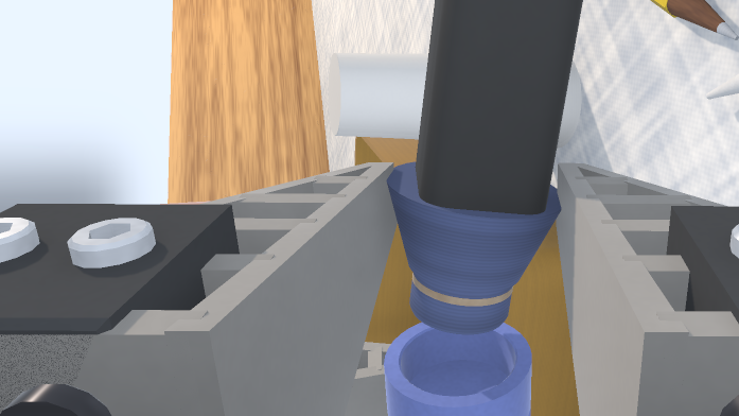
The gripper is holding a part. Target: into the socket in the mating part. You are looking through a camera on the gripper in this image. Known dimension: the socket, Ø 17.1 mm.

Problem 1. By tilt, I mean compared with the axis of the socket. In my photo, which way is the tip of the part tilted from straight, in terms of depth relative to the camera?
Toward the camera

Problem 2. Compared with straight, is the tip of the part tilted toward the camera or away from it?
The tip is tilted 3.8° toward the camera.

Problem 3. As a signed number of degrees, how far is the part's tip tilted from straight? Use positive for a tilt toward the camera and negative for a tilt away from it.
+3.8°

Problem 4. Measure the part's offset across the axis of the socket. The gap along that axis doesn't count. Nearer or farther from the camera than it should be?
farther

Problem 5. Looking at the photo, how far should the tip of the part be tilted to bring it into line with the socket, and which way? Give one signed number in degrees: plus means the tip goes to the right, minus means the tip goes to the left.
8.8°
